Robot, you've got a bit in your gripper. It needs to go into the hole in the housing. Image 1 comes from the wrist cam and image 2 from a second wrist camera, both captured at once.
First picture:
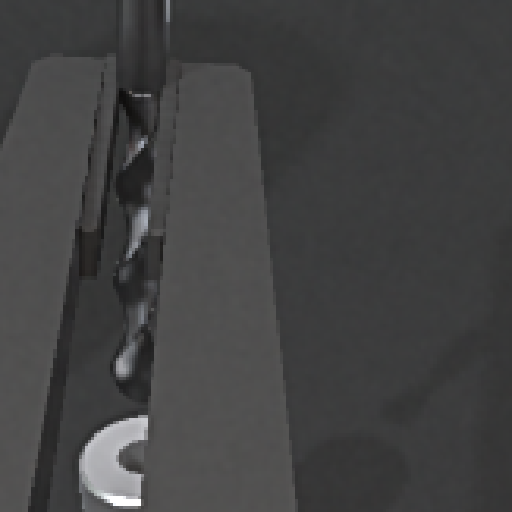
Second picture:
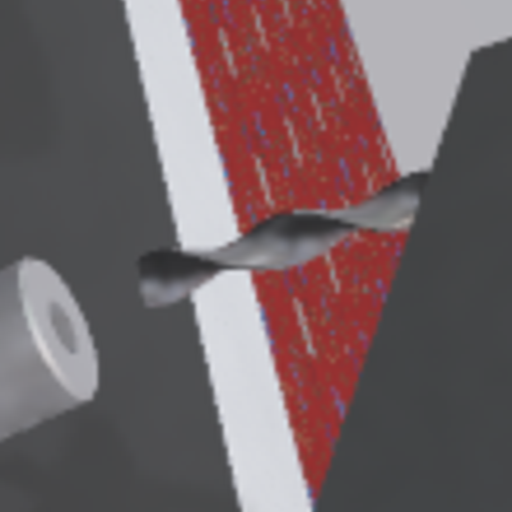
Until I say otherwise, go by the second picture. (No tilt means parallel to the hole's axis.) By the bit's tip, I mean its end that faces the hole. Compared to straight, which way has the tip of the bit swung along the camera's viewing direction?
Away from the camera

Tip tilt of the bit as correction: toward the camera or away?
As correction, the tip should be tilted 4° toward the camera.

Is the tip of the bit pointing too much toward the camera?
No

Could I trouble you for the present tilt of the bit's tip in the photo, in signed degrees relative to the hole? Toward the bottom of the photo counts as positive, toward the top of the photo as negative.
-7°

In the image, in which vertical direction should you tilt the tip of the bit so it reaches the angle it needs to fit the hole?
Down

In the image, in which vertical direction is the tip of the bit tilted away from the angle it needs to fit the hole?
Up
